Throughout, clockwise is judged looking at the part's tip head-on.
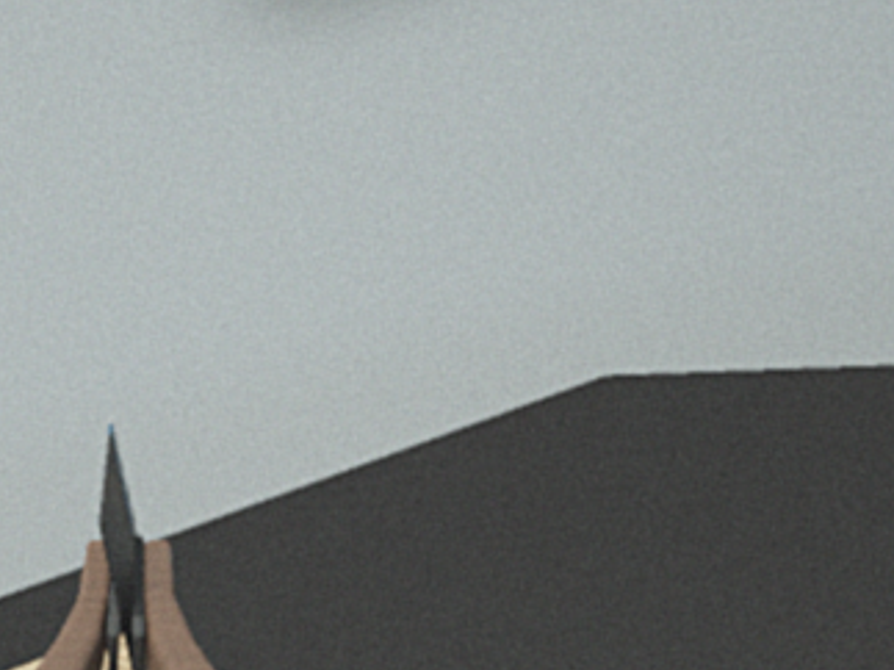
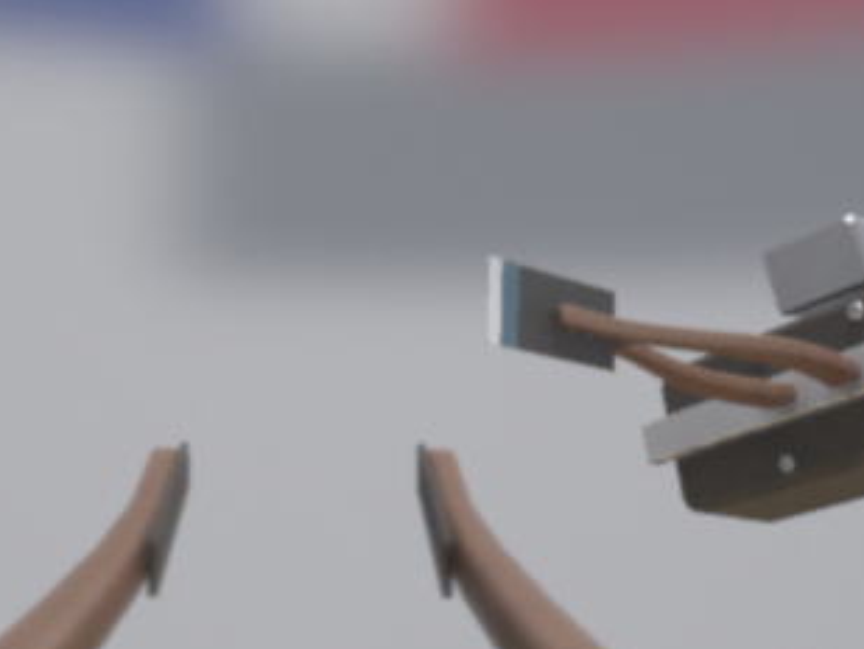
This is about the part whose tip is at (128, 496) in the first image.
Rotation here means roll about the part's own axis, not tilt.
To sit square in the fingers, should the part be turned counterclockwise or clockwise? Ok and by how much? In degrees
12° counterclockwise
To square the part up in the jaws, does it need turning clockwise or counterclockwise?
Counterclockwise
